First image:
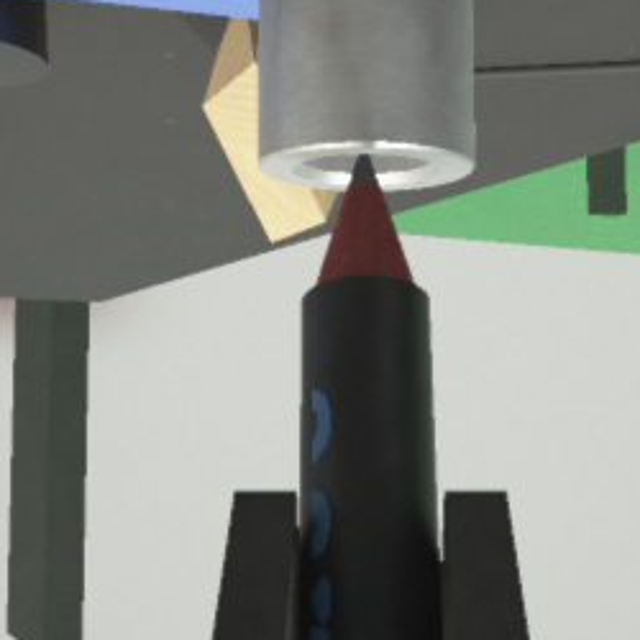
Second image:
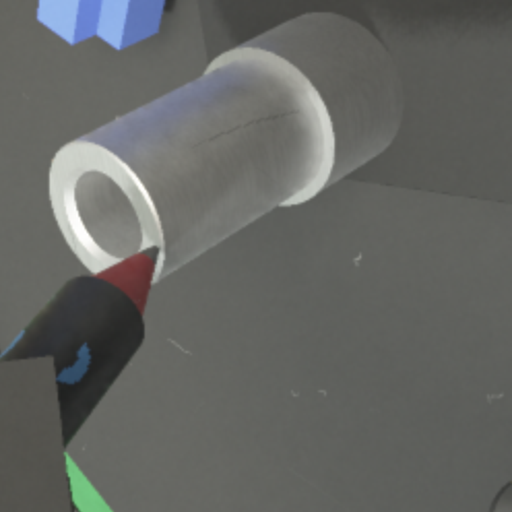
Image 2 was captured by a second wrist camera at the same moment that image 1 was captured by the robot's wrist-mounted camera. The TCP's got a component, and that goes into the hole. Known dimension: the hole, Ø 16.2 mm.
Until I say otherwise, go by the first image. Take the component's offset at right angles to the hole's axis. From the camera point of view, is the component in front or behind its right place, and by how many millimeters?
In front, 13 mm
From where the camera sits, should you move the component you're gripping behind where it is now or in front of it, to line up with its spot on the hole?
Behind
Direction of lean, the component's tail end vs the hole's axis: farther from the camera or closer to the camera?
closer
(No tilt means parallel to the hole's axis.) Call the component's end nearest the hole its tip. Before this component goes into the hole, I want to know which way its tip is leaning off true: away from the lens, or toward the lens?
Away from the lens
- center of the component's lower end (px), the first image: (363, 156)
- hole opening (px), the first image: (366, 170)
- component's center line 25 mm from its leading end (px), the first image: (366, 362)
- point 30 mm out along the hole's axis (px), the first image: (366, 412)
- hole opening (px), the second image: (101, 218)
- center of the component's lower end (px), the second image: (155, 248)
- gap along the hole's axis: 1 mm
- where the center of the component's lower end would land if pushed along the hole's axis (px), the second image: (161, 245)
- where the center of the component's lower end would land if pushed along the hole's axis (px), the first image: (363, 146)
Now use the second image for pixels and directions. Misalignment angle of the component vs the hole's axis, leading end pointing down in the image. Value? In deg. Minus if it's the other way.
-13
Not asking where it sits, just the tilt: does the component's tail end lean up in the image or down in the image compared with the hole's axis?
down
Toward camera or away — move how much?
10 mm away from the camera.
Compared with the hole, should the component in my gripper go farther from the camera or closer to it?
It should go farther from the camera.
